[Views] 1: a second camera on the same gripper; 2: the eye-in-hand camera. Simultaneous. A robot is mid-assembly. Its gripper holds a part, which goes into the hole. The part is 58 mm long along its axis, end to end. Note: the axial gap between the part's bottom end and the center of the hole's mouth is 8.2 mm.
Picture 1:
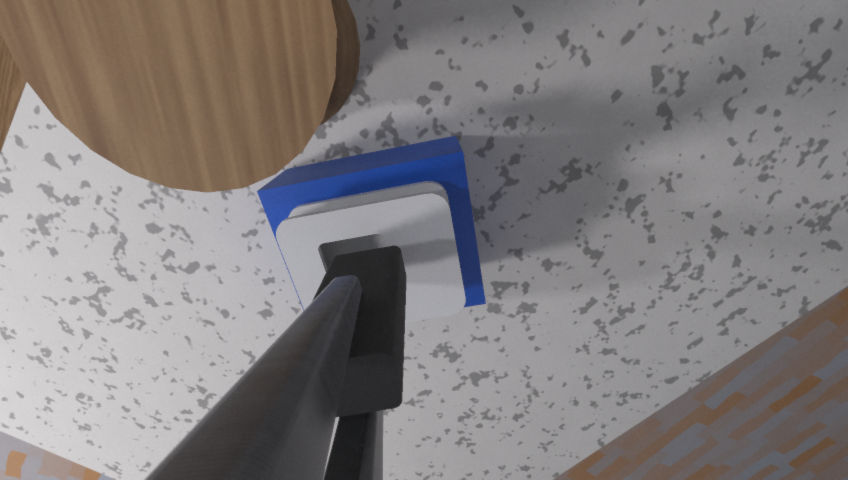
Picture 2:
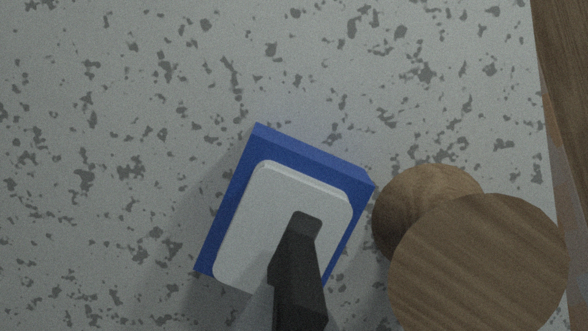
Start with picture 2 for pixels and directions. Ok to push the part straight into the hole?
Not yet. Swing the part's rear end 3° toward the camera, pivoting on its tip. Shift the part 4.3 mm right and 4.9 mm toward the camera. Then guide it straight in.

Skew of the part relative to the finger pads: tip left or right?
Left

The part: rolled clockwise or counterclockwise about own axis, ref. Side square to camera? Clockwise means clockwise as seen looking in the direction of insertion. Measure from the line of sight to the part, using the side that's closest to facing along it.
Clockwise
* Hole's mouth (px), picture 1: [355, 257]
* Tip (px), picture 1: [369, 269]
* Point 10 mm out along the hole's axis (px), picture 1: [350, 270]
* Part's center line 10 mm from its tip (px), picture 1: [366, 282]
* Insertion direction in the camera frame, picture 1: [0.00, -0.42, 0.91]
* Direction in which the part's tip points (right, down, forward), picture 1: [-0.03, -0.36, 0.93]
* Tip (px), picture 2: [290, 254]
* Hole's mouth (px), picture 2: [299, 237]
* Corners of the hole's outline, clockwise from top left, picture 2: [295, 208], [324, 221], [302, 264], [273, 253]
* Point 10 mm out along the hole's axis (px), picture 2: [299, 246]
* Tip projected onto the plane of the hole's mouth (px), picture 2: [290, 247]
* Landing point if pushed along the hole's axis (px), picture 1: [372, 258]
